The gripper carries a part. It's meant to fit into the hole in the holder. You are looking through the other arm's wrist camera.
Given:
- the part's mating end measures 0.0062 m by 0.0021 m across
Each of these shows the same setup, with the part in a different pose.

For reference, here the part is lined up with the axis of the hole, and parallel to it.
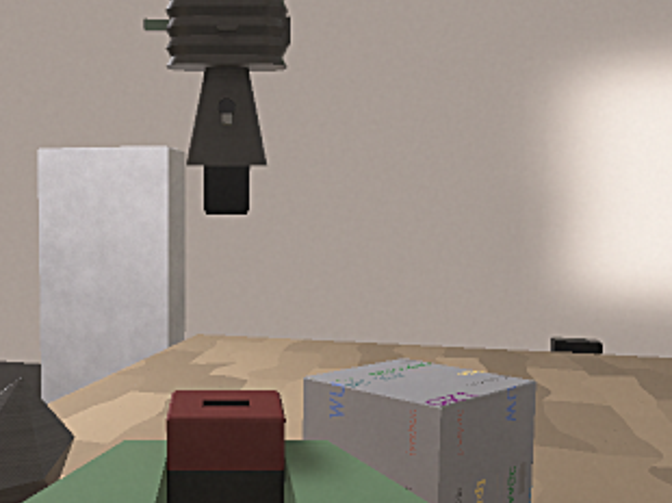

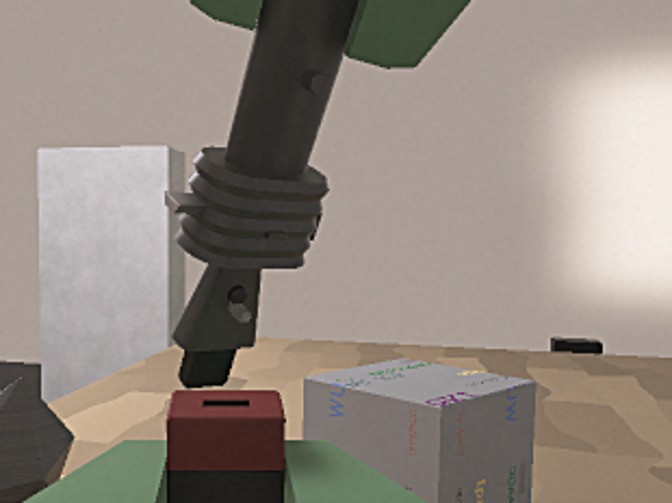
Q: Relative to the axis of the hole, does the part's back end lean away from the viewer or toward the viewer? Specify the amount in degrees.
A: Toward, 14.8 degrees

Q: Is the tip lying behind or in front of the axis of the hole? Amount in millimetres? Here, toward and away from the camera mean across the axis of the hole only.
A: In front, 10.5 mm

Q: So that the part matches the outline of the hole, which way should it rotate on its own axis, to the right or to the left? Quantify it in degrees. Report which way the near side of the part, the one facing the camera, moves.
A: Left, 31.8 degrees

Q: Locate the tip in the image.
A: (201, 382)

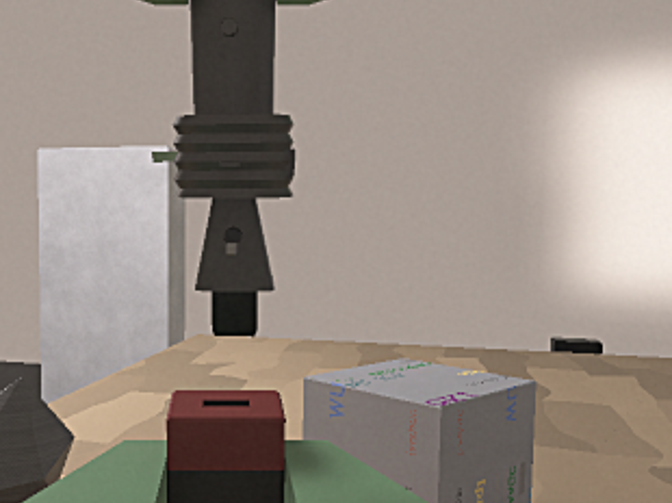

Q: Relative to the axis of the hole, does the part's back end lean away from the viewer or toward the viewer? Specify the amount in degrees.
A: 0.0 degrees

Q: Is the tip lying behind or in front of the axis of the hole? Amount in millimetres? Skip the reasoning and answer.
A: In front, 1.5 mm

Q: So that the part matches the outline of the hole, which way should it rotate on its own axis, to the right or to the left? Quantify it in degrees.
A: Right, 6.6 degrees

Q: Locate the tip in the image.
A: (235, 334)

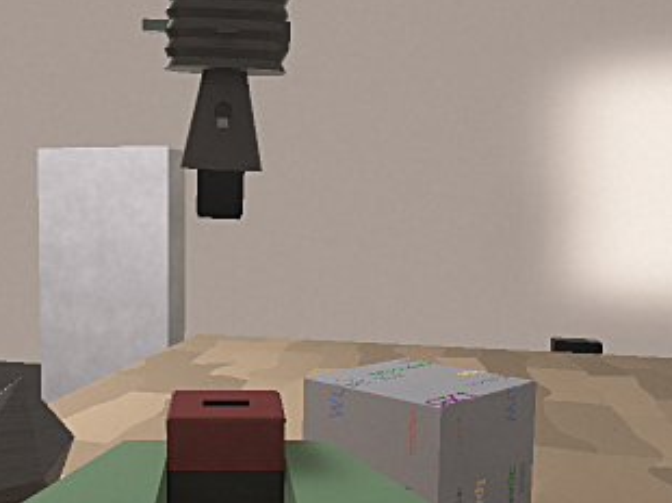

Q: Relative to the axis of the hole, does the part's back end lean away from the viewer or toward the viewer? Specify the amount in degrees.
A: Toward, 0.1 degrees

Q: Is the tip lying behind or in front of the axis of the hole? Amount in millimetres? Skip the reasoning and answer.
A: In front, 1.0 mm

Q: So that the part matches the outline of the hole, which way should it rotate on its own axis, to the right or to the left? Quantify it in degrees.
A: 0.0 degrees

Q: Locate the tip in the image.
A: (219, 218)

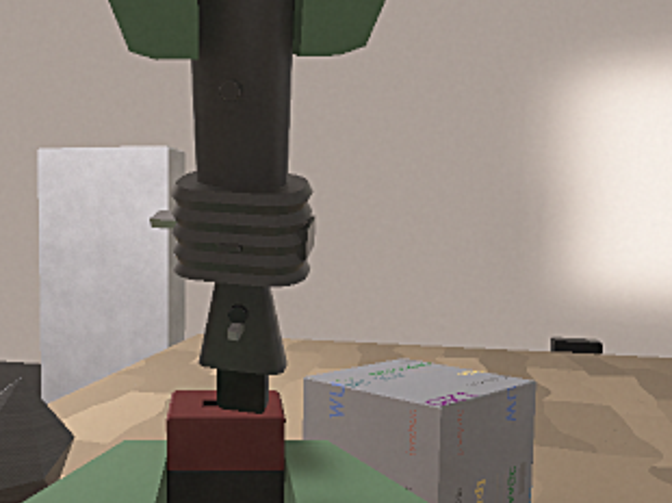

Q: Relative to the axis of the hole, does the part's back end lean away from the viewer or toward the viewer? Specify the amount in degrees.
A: Toward, 11.9 degrees

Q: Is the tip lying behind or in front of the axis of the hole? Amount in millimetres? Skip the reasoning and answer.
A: In front, 11.2 mm

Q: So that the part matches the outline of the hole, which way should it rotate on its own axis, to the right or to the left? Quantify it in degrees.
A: Right, 15.5 degrees

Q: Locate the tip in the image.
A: (243, 407)

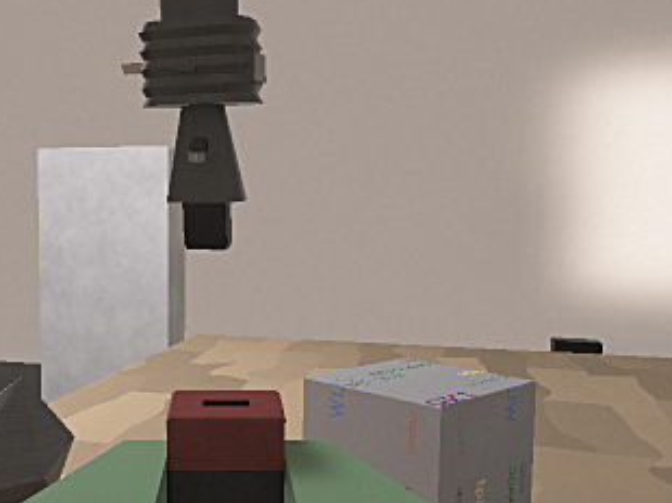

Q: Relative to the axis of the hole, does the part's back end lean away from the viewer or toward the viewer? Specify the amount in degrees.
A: 0.0 degrees

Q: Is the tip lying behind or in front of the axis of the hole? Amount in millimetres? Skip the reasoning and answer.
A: In front, 0.2 mm

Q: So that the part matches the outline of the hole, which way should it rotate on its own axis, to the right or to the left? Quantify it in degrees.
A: Right, 18.2 degrees

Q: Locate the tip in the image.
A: (208, 248)

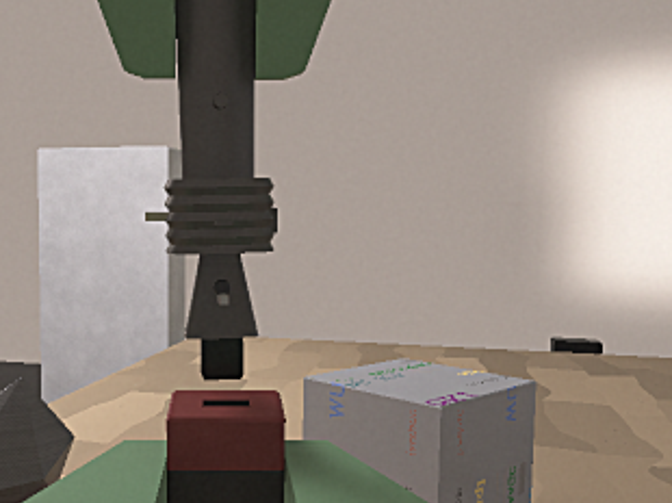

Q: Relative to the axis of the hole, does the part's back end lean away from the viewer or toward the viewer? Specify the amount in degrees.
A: Away, 2.9 degrees

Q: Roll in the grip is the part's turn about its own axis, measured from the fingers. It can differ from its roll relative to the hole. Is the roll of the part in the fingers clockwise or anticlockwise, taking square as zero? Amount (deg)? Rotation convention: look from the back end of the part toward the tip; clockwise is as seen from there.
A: Anticlockwise, 7.0 degrees

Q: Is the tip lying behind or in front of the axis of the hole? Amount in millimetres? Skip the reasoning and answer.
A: Behind, 5.4 mm

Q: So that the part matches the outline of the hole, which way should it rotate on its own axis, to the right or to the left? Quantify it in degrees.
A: Left, 6.9 degrees

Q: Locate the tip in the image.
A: (222, 378)
